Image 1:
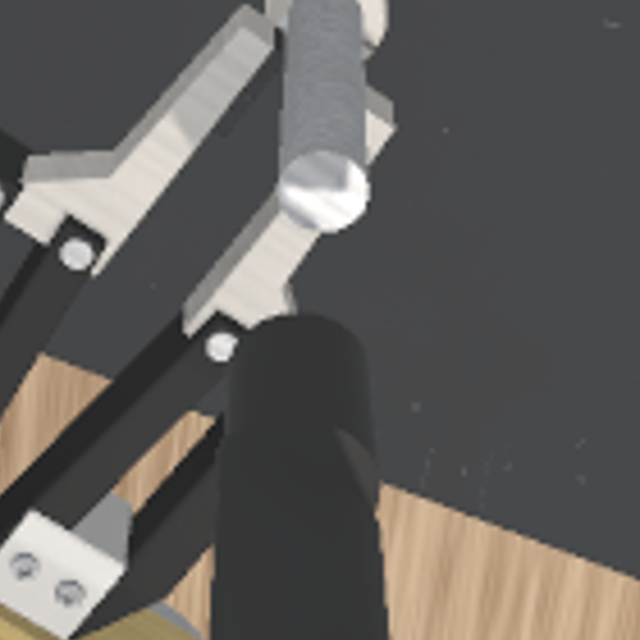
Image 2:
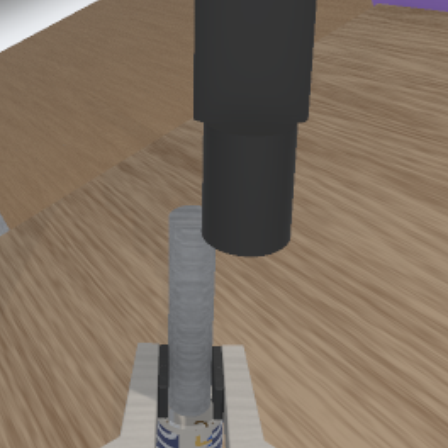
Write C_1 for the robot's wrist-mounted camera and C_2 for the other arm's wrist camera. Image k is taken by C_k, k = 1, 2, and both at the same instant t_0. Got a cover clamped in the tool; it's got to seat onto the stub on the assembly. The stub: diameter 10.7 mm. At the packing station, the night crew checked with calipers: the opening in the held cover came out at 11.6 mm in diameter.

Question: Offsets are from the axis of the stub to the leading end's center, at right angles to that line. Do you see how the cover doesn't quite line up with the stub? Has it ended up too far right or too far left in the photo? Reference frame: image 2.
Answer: It's ended up too far right.

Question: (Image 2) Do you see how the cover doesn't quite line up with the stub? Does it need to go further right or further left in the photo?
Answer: It needs to go further left.

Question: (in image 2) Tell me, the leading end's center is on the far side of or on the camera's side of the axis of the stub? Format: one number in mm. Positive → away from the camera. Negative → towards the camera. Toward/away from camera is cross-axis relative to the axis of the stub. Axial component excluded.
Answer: -17.7

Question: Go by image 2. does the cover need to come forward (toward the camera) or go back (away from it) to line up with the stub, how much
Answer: back, 17.7 mm

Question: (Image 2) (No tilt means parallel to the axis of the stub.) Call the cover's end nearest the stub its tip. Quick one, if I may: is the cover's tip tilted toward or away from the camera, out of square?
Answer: Toward

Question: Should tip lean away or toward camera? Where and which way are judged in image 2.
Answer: away

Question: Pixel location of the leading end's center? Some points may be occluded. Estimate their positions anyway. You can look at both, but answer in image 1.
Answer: [298, 374]

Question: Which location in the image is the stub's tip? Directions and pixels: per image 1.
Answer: [322, 191]

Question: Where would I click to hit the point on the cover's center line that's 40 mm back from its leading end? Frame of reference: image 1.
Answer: [302, 578]

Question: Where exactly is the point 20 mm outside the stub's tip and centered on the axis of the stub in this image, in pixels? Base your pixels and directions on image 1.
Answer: [321, 277]

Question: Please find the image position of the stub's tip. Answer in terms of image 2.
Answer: [192, 217]

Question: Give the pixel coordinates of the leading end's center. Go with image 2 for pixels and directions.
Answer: [245, 234]

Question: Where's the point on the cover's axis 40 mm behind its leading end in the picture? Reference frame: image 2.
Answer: [254, 34]

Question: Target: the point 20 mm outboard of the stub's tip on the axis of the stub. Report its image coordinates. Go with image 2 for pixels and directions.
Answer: [194, 136]

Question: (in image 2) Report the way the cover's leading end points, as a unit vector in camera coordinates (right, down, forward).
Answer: [0.01, 0.94, 0.35]

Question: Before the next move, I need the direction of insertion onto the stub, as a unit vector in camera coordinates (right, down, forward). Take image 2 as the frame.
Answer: [0.01, 0.92, 0.40]

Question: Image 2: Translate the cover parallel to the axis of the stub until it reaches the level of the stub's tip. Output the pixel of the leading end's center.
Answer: [243, 266]

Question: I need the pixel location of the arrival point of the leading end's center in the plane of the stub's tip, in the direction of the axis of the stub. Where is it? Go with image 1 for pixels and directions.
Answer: [299, 341]

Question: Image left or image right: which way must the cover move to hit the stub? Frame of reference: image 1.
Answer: Image right

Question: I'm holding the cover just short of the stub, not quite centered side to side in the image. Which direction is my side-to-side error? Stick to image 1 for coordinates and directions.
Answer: Leftward.
